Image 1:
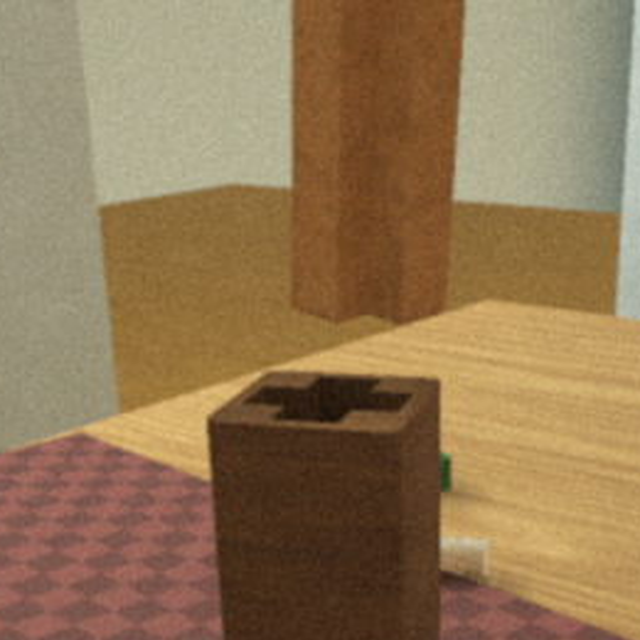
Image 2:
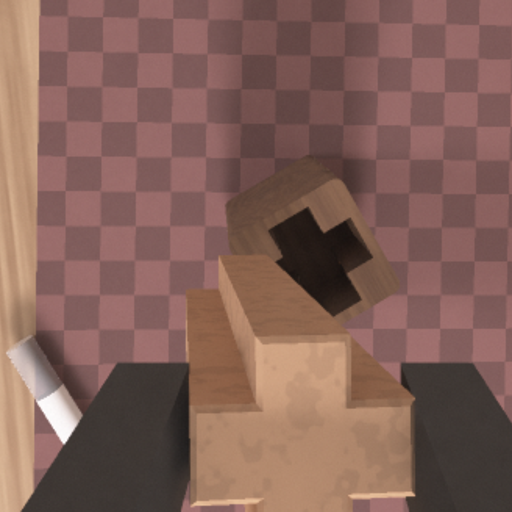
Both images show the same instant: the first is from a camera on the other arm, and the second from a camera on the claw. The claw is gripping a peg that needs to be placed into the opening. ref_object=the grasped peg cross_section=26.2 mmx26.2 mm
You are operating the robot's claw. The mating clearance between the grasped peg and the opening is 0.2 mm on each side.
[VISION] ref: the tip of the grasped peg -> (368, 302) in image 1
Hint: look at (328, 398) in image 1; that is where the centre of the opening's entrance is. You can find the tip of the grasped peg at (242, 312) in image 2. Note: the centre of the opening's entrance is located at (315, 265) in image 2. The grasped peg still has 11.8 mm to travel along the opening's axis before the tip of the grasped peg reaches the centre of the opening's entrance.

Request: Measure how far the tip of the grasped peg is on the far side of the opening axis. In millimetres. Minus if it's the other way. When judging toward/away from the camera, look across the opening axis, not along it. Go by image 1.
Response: +18.4

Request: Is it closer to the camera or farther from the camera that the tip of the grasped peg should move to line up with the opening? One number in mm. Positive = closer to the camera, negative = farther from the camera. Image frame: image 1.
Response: +18.4

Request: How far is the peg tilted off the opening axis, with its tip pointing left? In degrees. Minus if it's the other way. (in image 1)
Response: +3

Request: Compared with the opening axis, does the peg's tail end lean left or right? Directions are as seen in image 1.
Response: Right

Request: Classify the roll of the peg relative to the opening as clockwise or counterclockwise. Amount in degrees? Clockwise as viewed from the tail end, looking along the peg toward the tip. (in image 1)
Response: 30° clockwise

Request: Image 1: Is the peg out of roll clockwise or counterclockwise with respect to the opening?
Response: Clockwise

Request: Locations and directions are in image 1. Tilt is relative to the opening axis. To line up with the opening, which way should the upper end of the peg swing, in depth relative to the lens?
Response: Away from the lens
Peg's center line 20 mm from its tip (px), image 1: (372, 184)
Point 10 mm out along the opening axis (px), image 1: (326, 338)
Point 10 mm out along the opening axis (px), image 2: (319, 273)
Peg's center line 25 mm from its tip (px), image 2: (250, 328)
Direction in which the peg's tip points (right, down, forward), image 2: [-0.11, 0.08, 0.99]
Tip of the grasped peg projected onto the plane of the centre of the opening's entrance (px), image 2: (241, 300)
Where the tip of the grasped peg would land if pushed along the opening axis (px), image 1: (369, 368)

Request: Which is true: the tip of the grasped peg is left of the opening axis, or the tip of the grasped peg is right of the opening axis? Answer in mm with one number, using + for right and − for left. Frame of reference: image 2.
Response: -17.9

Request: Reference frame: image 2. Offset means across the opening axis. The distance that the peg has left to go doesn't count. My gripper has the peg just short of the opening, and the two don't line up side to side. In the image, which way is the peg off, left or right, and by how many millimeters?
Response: Left, 17.9 mm
